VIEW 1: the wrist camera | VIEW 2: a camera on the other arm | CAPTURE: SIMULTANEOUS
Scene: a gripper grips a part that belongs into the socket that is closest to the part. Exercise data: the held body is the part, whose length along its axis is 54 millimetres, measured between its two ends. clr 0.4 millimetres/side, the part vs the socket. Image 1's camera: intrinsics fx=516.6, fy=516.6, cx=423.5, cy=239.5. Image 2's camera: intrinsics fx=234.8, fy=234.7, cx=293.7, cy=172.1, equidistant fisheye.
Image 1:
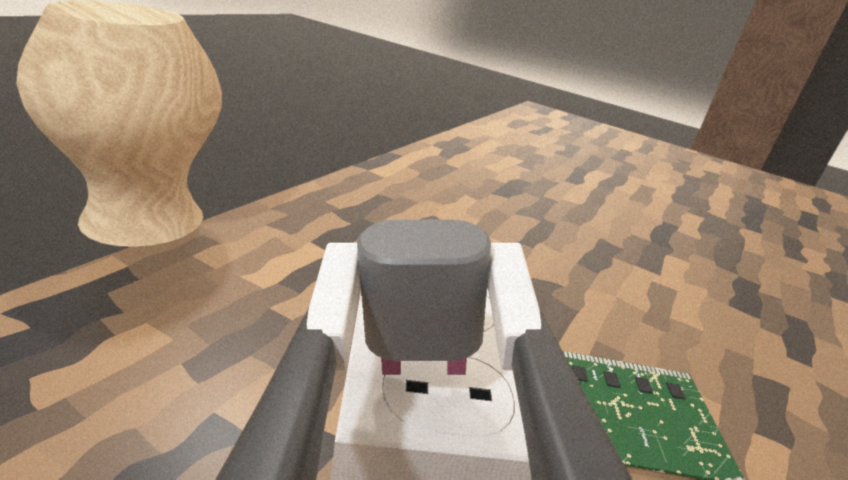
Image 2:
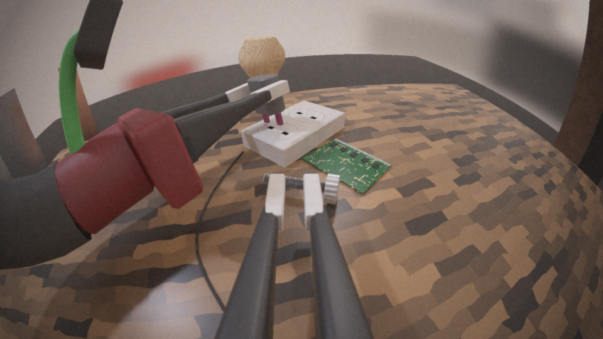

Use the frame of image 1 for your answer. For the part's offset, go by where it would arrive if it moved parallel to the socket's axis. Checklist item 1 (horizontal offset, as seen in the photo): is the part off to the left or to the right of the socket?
Left
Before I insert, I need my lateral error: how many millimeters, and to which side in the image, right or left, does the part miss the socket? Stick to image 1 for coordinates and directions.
9.7 mm, left
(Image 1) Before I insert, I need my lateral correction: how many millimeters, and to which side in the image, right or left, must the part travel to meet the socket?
9.7 mm, right
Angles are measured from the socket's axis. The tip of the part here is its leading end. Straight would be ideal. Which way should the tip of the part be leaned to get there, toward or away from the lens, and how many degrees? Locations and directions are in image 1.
Toward the lens, 4.7°
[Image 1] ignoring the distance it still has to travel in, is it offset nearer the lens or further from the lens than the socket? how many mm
further from the lens, 1.3 mm
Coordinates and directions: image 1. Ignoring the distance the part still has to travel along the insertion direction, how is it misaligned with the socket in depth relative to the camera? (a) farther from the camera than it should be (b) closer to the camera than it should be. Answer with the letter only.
a
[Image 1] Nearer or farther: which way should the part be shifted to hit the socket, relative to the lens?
Nearer
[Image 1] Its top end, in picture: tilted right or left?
left
